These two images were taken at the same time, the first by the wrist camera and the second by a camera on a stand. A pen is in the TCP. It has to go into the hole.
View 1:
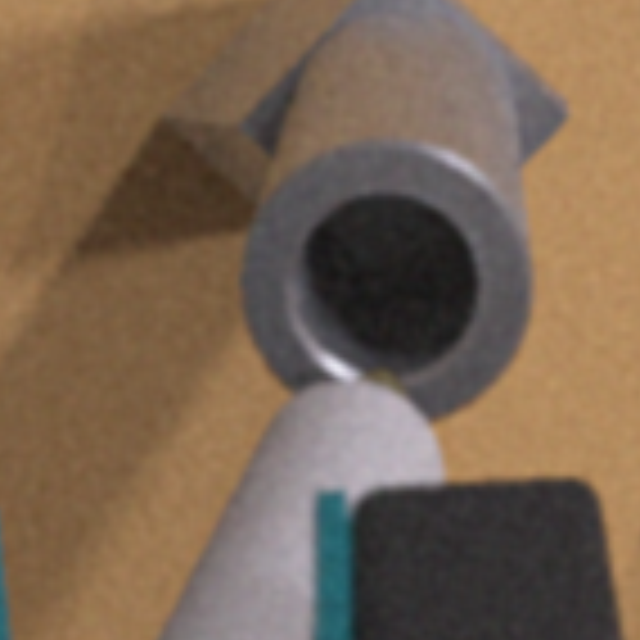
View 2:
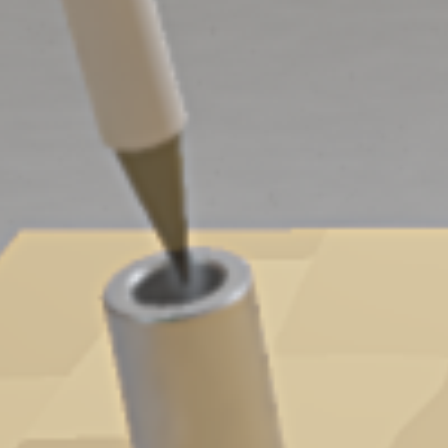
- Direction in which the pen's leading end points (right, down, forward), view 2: [0.17, 0.86, 0.49]
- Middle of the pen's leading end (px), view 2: [186, 282]
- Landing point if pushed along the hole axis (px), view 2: [189, 297]
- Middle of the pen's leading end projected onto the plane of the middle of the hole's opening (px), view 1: [389, 364]
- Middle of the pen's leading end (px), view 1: [388, 373]
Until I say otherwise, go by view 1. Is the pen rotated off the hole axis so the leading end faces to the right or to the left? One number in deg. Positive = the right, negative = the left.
4.4
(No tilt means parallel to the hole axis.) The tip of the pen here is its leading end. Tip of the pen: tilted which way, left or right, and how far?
4.4° to the right
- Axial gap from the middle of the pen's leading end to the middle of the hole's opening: 1.8 mm
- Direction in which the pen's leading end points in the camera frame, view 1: [0.13, -0.06, 0.99]
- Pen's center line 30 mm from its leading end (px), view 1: [319, 550]
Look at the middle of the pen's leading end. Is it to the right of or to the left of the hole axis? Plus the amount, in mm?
Right, 0.2 mm
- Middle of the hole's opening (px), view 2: [176, 281]
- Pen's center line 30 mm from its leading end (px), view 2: [115, 30]
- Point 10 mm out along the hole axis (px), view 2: [160, 197]
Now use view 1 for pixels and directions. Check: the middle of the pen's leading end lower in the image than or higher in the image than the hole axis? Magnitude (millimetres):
Lower, 4.2 mm
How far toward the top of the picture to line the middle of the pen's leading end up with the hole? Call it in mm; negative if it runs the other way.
4.2
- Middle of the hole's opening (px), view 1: [386, 286]
